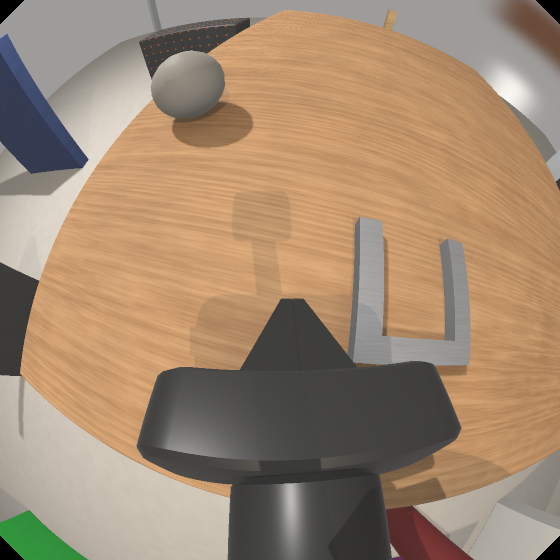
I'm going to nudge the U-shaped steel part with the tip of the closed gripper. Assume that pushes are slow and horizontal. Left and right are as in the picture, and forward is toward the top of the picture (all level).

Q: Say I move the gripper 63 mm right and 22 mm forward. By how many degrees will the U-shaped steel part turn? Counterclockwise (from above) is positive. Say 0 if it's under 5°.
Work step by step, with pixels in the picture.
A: The push goes from (291, 301) to (389, 266).
In the picture, it goes mostly right.
The center of mass is at (418, 308).
The push's line passes above the center of mass.
Pushing right, above the center of mass, turns it clockwise.
Answer: -13

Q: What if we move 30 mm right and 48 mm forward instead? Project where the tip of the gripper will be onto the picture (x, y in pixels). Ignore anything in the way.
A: (336, 228)
